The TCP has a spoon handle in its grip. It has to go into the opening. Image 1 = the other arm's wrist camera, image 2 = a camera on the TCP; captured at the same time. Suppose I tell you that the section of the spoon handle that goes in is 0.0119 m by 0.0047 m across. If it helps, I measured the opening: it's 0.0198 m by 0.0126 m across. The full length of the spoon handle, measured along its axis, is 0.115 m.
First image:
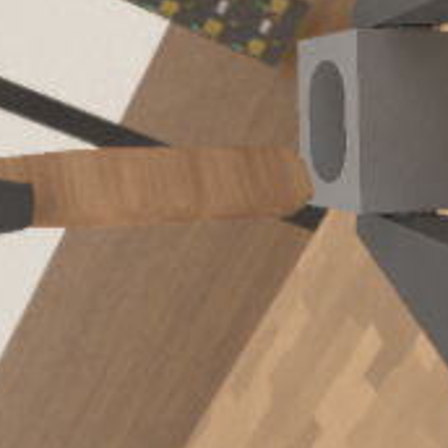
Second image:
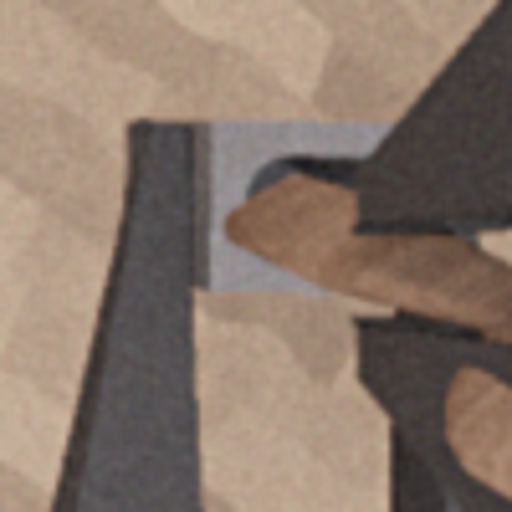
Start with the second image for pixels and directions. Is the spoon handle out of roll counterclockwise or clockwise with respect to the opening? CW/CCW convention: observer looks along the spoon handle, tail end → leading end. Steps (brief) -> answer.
Across its leading end, its midline runs from (234, 221) to (285, 192)
Matched to the opening, that would run from (230, 206) to (288, 207)
So it's rolled about 30° counterclockwise
=> counterclockwise

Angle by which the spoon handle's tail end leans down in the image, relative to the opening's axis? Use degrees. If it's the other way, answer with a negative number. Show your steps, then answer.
Leading end at (259, 207)
50 mm back along its center line: (416, 268)
If it were straight, that would be at (415, 213)
The difference has a component of 54.7 px down in the image
At about 11.46 px/mm, that's 54.7 / 11.46 = 4.8 mm
Its tail end leans asin(4.8 / 50) = 6° that way, so its leading end points up in the image
=> +6

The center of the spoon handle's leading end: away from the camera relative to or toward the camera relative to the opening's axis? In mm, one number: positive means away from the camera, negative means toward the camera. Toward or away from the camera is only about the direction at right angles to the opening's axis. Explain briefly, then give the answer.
The second image: leading end at (259, 207), opening at (324, 207)
The first image: leading end at (305, 178), opening at (326, 121)
Let g be the gap along the axis, d the offset away from the second image's camera, and s the offset downward in the second image
s ≈ 0.3 mm
In the second image it looks -7.4 mm out along the axis: 0.31 g + 0.95 d = -7.4
In the first image it looks 3.6 mm out along the axis: 0.89 g - 0.01 d - 0.46 s = 3.6
Solving: g = 4.1 mm, d = -9.1 mm
=> -9.1

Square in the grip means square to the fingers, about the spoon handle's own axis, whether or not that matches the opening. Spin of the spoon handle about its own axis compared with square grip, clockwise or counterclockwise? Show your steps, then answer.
Across its leading end, its midline runs from (234, 221) to (285, 192)
Square in the fingers, that would run from (230, 206) to (288, 207)
So it's rolled about 30° counterclockwise
=> counterclockwise

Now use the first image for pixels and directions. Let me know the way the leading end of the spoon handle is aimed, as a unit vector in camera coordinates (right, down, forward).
[0.91, 0.01, 0.42]

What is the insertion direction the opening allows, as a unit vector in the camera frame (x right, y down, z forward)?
[0.94, 0.00, 0.34]

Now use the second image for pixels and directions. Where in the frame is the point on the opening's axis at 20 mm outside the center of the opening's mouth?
(381, 209)

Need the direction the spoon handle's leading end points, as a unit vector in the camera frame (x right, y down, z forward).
[-0.16, -0.11, 0.98]

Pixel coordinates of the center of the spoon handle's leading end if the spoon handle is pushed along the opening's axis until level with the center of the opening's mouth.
(250, 206)

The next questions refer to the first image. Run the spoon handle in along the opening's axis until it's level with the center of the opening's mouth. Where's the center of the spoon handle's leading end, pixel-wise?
(327, 178)
